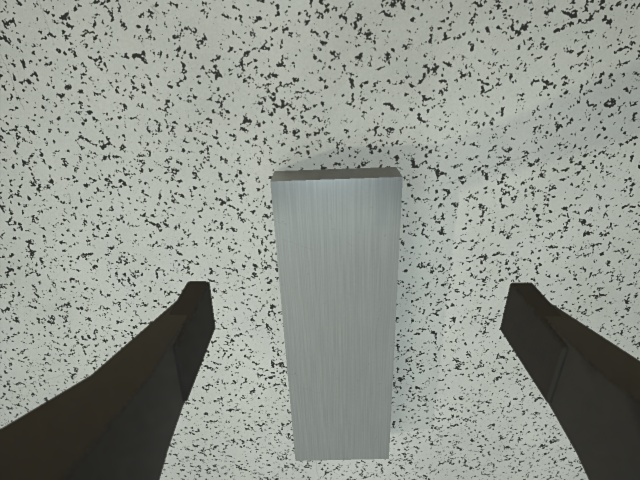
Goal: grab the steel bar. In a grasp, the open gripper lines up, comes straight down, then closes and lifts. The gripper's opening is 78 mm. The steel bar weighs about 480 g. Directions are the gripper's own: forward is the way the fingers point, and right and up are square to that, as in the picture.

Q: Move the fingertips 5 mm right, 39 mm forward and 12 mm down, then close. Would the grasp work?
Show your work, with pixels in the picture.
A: Open fingertips: (256, 273) and (468, 274)
Their height above the table: 3 mm
Way in: clear.
The fingers overlap it by 9 mm from their tips.
Width at the pads: 40 mm
Once gripped, the pads press on it head-on.
Weight: about 480 g
Center of mass: (339, 333), 24 mm horizontally from the middle of where it's gripped
The pads can hold that.
Answer: Yes
